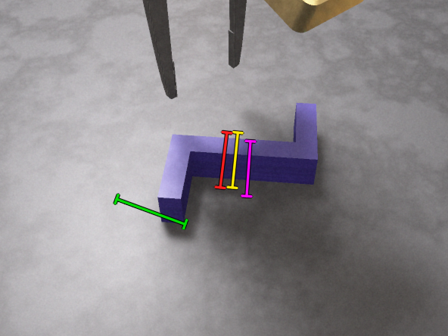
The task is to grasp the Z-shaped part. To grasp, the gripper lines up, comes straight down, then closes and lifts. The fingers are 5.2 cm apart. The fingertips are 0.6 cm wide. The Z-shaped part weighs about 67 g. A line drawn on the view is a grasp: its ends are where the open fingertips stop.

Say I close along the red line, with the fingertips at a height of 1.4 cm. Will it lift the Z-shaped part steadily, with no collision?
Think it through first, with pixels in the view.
Open fingertips: (220, 187) and (226, 132)
Way in: clear.
The fingers overlap it by 1.3 cm from their tips.
Width at the pads: 1.4 cm
Once gripped, the pads press on it head-on.
Weight: about 67 g
Center of mass: (243, 159), 1.4 cm horizontally from the middle of where it's gripped
The pads can hold that.
Answer: Yes
